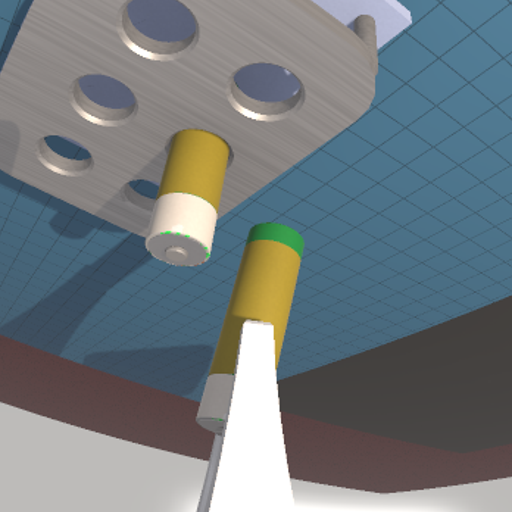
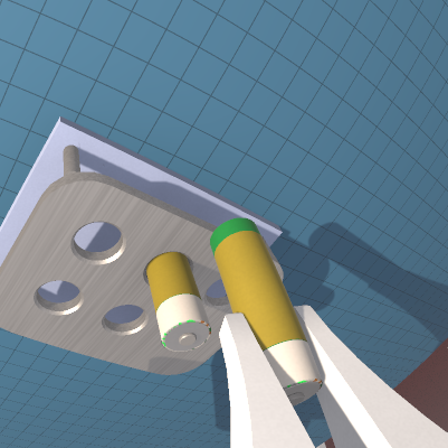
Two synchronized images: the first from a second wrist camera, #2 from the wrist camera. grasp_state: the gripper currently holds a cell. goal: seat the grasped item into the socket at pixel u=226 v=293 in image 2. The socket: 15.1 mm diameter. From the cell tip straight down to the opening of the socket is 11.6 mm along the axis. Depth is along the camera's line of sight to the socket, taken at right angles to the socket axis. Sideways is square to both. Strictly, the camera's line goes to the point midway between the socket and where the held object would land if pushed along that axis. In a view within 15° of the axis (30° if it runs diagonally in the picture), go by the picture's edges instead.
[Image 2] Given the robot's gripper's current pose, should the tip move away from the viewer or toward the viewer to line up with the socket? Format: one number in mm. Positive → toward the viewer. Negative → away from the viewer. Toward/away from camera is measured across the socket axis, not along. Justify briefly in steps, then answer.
Image 2: tip at x=233, y=235, socket at x=226, y=293
Image 1: tip at x=276, y=238, socket at x=149, y=198
Let g be the gap along the axis, d the offset away from image 2's camera, and s the offset to the right in image 2
s ≈ 9.4 mm
In image 2 it looks -14.0 mm out along the axis: 0.77 g + 0.64 d - 0.02 s = -14.0
In image 1 it looks 33.2 mm across the axis (right is positive): -0.77 d + 0.64 s = 33.2
Solving: g = 11.4 mm, d = -35.3 mm
Final answer: -35.3

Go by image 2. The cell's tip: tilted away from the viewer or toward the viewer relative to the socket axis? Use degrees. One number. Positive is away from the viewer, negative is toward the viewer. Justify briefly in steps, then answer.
If it were straight, the cell would be seen about 44° from end-on
It's seen about 49° from end-on
Its tail end leans 49 - 44 = 5° away from the viewer, so its tip points toward the viewer
Final answer: -5
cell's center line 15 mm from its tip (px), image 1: x=263, y=289
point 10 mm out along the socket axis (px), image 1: x=141, y=228
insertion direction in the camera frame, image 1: [0.13, -0.83, 0.54]
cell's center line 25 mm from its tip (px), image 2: x=261, y=306
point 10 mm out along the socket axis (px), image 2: x=234, y=313
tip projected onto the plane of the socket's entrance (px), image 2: x=221, y=212
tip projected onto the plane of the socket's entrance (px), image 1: x=280, y=201

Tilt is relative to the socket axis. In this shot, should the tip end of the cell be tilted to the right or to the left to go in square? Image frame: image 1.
It should be tilted to the left.
